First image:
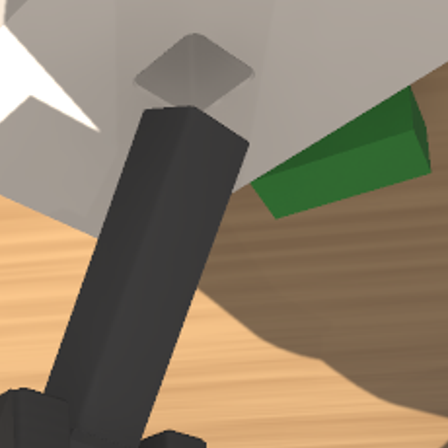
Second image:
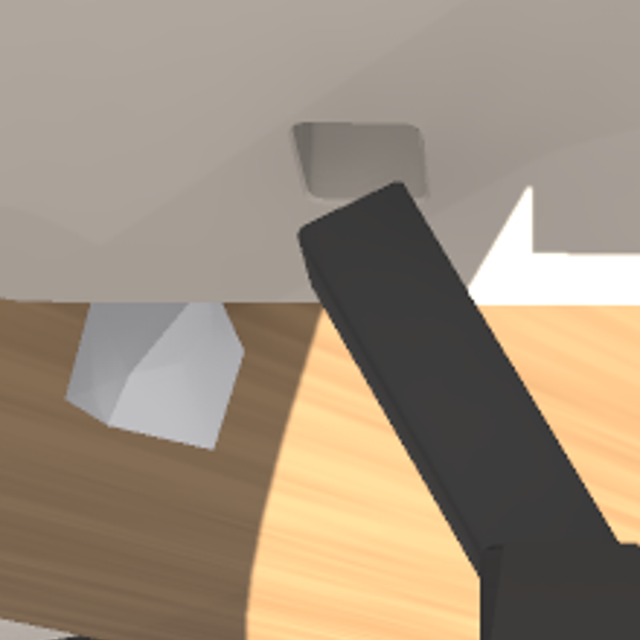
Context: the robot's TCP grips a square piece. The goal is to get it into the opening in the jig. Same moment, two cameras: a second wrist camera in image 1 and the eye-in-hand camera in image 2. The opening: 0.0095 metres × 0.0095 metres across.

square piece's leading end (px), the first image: x=196, y=126
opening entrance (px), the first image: x=193, y=78
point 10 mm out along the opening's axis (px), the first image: x=195, y=158
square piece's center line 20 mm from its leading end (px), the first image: x=130, y=308
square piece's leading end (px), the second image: x=355, y=235
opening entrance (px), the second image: x=361, y=165
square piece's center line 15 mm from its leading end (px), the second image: x=449, y=395
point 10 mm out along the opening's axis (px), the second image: x=357, y=280
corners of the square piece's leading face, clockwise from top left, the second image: x=294, y=228, x=402, y=176, x=411, y=242, x=311, y=290
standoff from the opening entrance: 6.1 mm
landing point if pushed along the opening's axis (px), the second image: x=358, y=165
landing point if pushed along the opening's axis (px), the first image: x=195, y=77
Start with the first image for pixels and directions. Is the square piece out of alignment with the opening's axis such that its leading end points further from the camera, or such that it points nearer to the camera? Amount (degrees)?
20° nearer
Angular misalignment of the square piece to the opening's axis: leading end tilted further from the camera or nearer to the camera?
nearer
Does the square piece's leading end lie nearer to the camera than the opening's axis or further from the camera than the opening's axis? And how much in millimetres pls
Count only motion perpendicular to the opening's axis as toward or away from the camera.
0.2 mm nearer
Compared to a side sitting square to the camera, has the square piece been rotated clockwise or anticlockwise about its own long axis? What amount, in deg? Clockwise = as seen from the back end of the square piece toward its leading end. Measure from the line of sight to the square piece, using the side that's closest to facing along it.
36° clockwise
